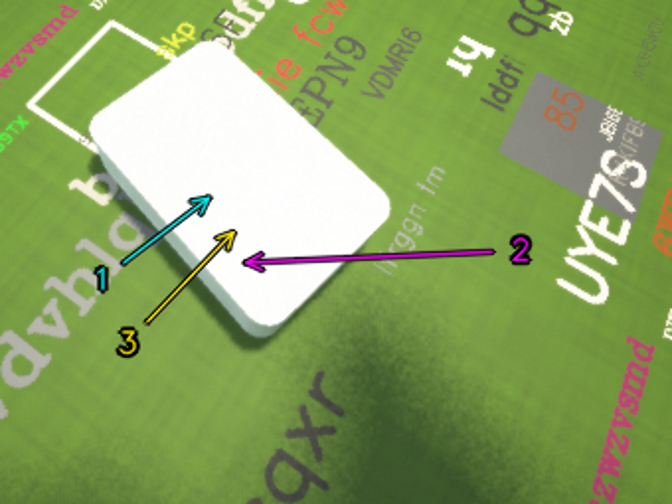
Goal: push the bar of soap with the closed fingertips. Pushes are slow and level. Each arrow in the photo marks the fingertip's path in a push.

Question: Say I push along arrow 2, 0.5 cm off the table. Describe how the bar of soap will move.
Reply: It slides, and turns clockwise by about 25° (seen from above).

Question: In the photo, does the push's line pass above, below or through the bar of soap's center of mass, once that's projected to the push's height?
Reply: Below it

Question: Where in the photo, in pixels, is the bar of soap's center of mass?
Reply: [234, 180]

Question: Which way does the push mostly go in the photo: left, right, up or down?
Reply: left

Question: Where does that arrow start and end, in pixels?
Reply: From [492, 251] to [246, 262]
